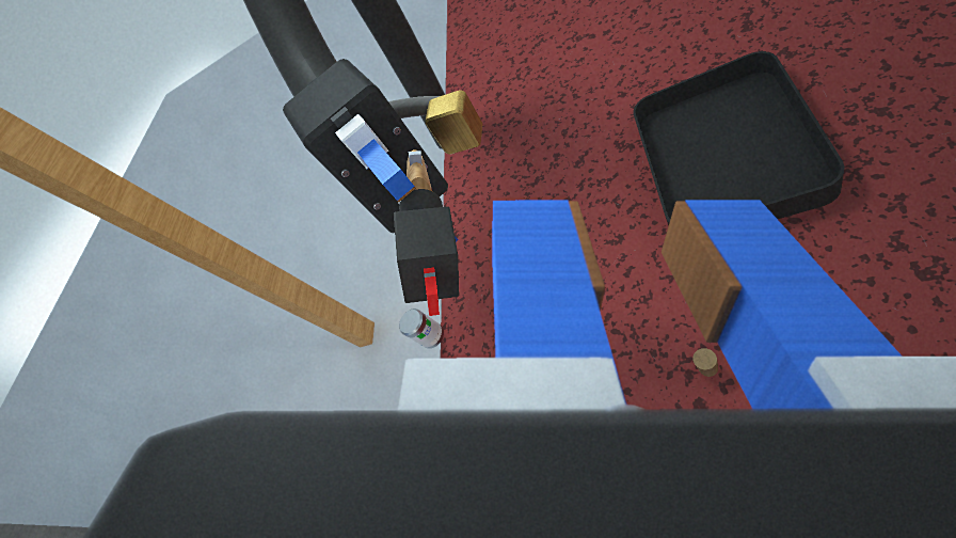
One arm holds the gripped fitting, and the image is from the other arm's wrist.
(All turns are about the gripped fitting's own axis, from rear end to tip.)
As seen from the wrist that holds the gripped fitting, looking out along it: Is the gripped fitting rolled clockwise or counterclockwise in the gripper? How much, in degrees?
counterclockwise, 26°

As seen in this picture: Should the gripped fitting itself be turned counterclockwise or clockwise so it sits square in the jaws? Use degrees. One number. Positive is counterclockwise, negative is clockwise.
26

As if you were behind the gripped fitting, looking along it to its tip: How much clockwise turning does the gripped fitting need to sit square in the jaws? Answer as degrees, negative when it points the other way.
26

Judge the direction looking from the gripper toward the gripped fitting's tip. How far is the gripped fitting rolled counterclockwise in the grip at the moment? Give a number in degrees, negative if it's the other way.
26
